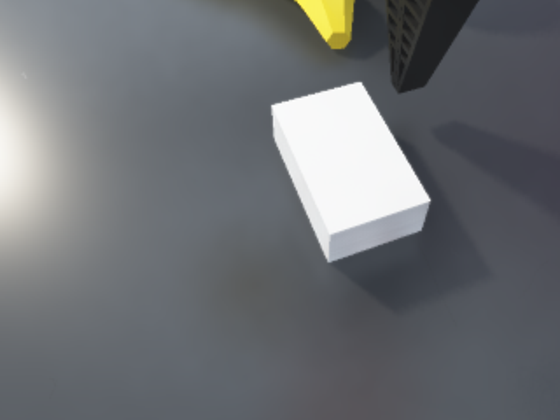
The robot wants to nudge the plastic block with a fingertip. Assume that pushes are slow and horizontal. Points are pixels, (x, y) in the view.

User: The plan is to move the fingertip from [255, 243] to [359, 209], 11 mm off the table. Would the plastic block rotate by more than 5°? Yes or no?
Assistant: Yes
